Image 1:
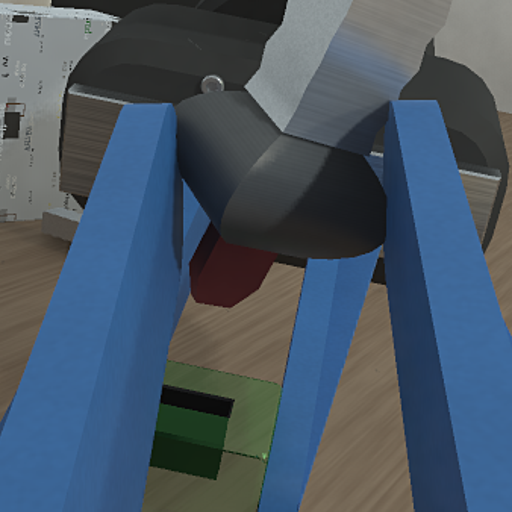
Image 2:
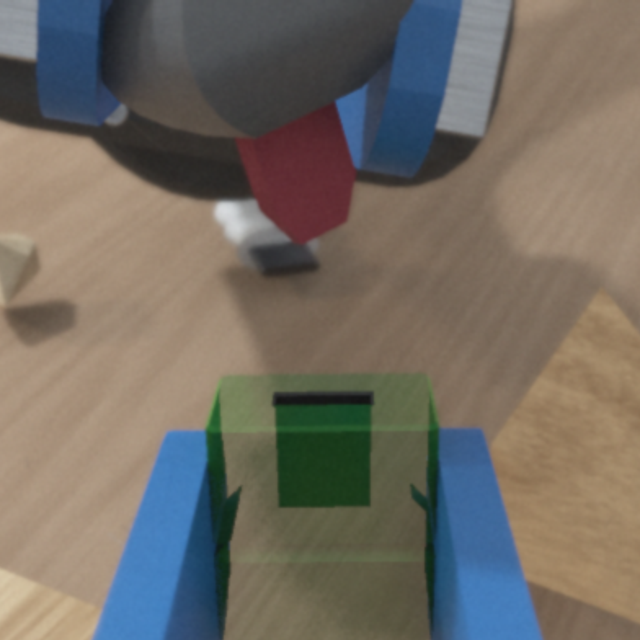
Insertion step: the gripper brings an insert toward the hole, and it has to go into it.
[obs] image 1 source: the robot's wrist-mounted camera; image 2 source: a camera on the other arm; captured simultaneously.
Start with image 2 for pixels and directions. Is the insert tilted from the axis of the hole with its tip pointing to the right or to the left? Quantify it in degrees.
Right, 16°
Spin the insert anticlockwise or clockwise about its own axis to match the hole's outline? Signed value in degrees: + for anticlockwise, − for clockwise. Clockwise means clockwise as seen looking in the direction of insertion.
-33
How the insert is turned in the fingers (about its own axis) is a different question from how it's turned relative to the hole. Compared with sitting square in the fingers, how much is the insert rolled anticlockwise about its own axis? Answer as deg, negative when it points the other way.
28
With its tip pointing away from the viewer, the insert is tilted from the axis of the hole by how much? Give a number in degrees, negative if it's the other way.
5
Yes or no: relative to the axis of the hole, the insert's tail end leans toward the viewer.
Yes
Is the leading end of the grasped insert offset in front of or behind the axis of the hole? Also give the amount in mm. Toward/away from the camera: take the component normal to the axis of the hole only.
Behind, 0.5 mm
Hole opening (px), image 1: (195,400)
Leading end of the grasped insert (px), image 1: (210,301)
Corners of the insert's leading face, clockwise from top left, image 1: (190,294), (225,299), (230,308), (196,302)
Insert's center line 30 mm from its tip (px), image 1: (329,79)
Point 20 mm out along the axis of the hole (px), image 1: (217,264)
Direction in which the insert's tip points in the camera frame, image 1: [-0.44, 0.80, 0.41]
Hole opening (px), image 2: (323,398)
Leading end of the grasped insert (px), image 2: (320,232)
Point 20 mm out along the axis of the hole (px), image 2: (319,175)
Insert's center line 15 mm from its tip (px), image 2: (265,56)
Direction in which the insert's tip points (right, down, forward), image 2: [0.30, 0.79, 0.53]
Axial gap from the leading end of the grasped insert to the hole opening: 15.1 mm
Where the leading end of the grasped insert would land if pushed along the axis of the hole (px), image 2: (323,396)
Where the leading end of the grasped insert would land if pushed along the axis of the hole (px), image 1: (194,402)
